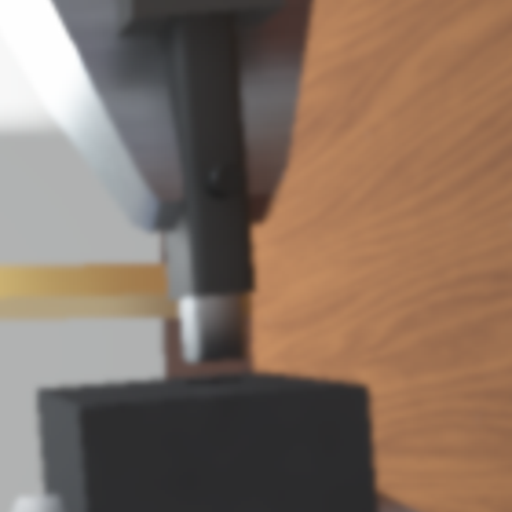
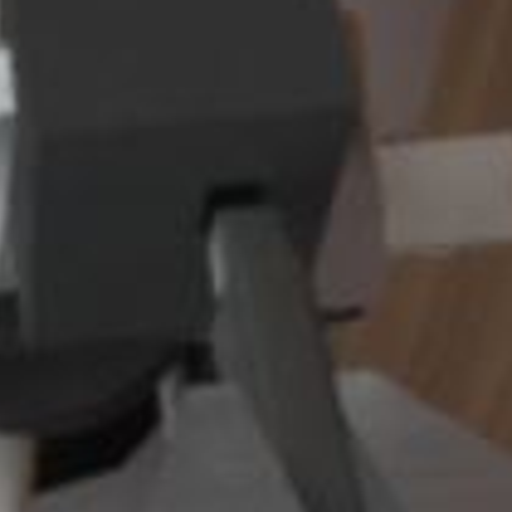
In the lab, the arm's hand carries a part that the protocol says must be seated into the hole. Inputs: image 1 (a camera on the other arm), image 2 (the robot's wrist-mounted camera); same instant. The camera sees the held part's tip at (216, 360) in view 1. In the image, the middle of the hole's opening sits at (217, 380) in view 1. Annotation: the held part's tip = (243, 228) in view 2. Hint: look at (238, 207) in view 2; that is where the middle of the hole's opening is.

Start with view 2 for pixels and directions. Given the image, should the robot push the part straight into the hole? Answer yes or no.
Yes. It's lined up and straight, so guide it straight in.
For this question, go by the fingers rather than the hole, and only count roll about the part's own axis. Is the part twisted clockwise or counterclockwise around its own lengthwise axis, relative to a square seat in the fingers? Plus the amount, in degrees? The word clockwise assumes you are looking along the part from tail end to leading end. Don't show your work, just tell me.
0.0 degrees
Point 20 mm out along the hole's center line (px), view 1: (199, 137)
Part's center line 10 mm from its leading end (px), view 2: (272, 364)
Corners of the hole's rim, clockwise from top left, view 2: (205, 185), (280, 178), (268, 228), (196, 235)
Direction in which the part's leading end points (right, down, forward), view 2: [-0.07, -0.84, 0.53]
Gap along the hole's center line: 1.7 mm
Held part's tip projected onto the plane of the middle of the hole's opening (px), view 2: (238, 206)
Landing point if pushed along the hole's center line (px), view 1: (217, 380)
